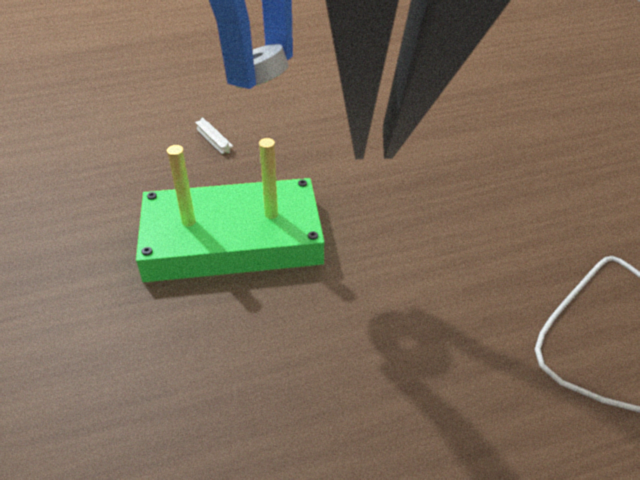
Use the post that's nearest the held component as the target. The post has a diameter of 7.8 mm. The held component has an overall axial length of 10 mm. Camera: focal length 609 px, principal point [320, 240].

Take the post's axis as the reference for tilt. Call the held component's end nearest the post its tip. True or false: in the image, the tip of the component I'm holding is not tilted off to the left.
True
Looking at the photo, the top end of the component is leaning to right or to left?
left
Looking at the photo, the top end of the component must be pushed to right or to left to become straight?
right
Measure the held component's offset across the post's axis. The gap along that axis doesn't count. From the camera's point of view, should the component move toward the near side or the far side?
Toward the near side.
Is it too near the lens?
No
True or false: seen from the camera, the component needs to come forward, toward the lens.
True
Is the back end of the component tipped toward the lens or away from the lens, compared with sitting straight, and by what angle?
Away from the lens, 12.5°
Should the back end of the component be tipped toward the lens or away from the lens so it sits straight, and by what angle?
Toward the lens, 12.5°
